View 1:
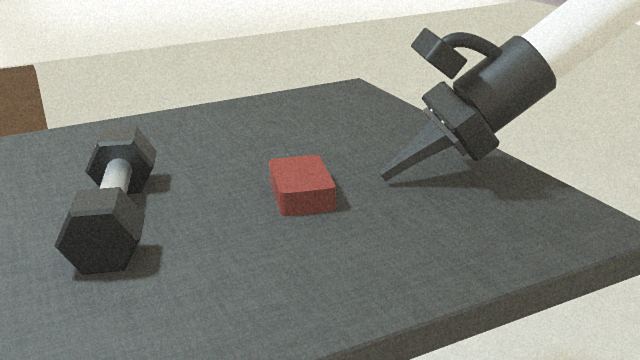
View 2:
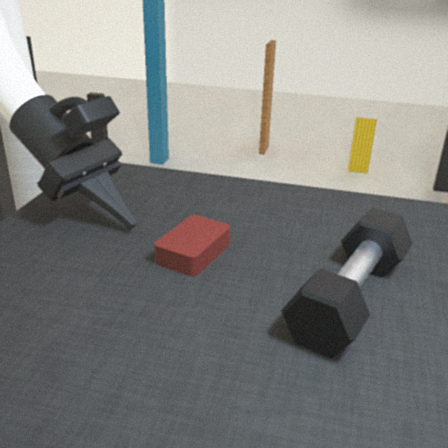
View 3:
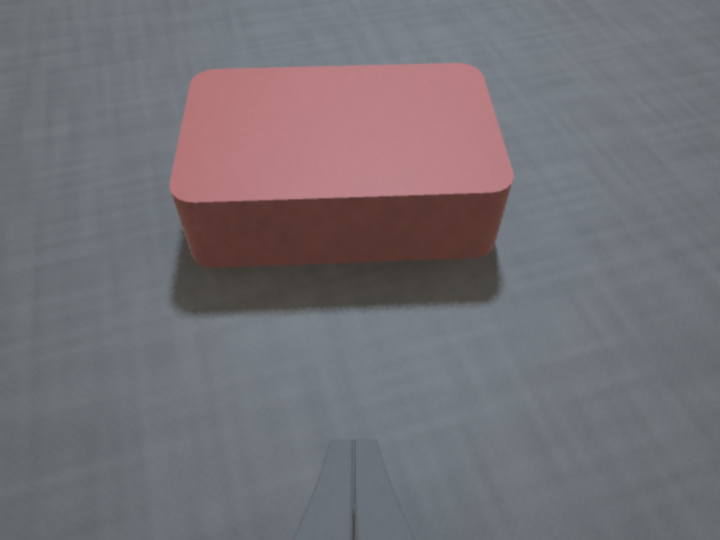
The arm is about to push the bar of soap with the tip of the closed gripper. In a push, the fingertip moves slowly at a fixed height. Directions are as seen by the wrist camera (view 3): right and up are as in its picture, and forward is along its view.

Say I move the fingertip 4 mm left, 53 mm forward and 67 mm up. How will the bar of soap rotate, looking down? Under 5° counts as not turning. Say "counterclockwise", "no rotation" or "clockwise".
no rotation
